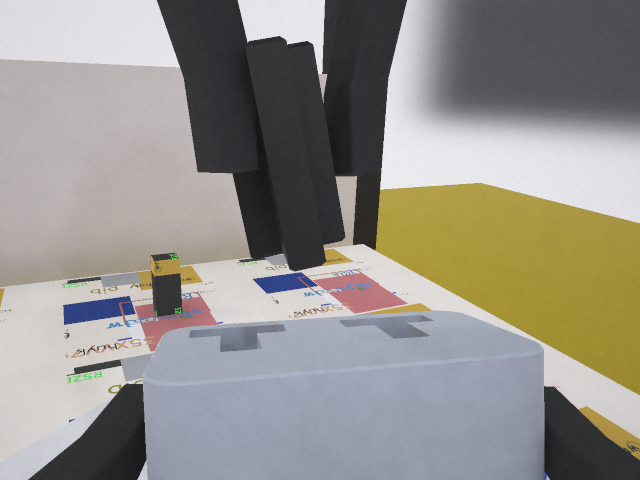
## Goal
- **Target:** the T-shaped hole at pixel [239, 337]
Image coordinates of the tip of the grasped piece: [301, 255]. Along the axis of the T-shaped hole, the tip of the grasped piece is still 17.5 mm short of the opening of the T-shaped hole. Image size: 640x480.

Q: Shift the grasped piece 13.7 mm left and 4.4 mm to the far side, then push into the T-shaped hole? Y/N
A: No. Swing the grasped piece's rear end 9.6° right and 11.6° to the far side, pivoting on its leading end. Twist it 2.8° counterclockwise, as seen from its rear end. Then make that move, and slide it straight in.
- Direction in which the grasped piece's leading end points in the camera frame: [0.18, 0.95, 0.26]
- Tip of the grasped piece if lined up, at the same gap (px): [236, 256]
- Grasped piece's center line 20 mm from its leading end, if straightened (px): [298, 158]
